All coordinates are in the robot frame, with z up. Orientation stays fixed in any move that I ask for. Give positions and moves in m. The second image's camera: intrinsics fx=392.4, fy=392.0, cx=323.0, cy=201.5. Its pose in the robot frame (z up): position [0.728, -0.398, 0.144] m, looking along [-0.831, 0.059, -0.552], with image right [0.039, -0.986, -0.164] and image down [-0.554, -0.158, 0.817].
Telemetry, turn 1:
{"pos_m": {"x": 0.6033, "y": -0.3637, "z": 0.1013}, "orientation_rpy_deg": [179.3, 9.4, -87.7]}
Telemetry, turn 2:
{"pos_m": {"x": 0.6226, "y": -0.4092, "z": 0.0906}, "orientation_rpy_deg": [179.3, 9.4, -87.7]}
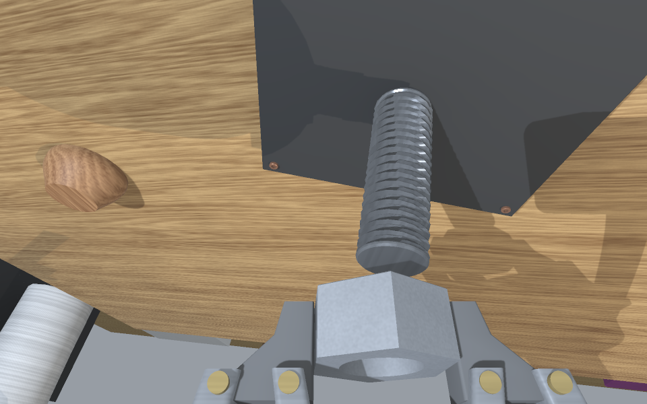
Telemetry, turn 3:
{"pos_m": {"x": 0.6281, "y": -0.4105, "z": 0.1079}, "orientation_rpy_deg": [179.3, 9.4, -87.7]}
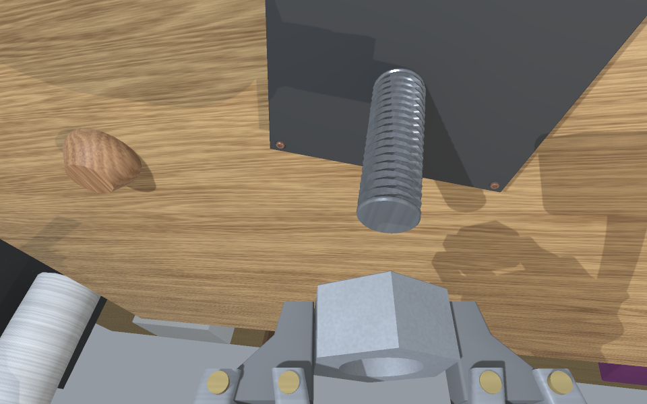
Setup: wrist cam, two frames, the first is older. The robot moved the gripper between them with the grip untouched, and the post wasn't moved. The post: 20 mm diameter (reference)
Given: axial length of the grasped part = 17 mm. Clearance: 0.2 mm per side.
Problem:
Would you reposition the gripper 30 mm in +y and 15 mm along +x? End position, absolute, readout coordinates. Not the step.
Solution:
{"x": 0.6431, "y": -0.3805, "z": 0.1079}
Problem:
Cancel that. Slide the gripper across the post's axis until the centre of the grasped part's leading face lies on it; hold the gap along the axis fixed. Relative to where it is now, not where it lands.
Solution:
{"x": 0.0000, "y": -0.0012, "z": 0.0000}
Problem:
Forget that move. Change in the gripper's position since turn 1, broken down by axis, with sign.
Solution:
{"x": 0.0248, "y": -0.0468, "z": 0.0066}
